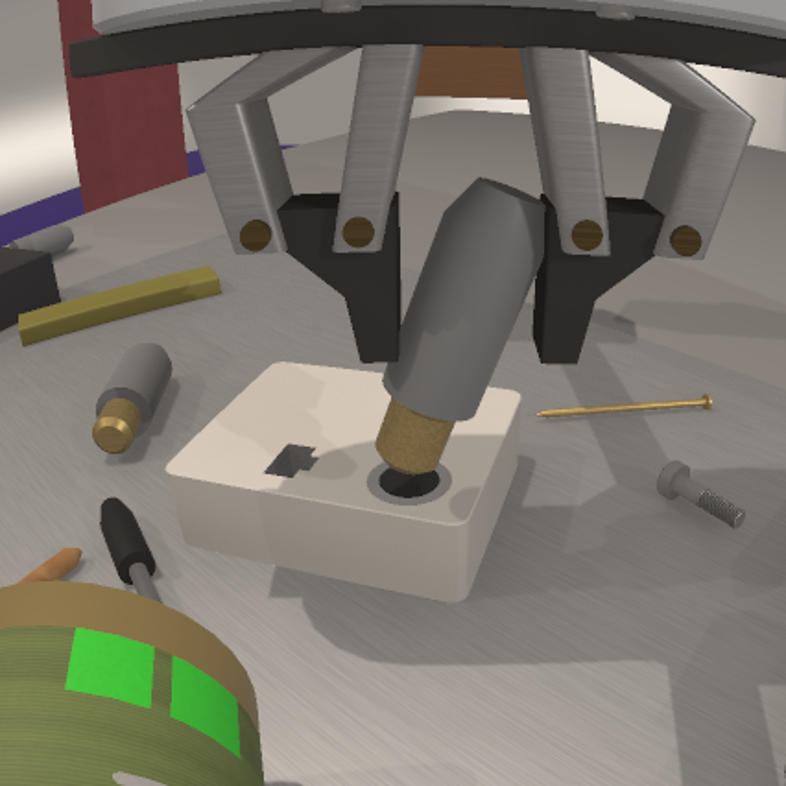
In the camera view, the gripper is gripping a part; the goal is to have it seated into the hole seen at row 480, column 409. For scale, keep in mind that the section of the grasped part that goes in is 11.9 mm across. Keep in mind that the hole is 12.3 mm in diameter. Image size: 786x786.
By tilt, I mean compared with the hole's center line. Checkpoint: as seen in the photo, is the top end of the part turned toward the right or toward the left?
right

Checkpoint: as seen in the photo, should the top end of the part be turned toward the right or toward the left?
left

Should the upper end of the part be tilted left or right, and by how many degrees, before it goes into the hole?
Left, 20 degrees

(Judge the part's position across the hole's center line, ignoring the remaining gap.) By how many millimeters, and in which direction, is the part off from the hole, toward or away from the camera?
10.8 mm toward the camera

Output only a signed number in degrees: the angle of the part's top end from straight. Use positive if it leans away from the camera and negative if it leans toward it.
2

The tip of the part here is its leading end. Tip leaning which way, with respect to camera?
Toward the camera.

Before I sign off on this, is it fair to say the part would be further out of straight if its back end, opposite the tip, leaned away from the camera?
Yes

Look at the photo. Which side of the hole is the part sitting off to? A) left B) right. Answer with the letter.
A
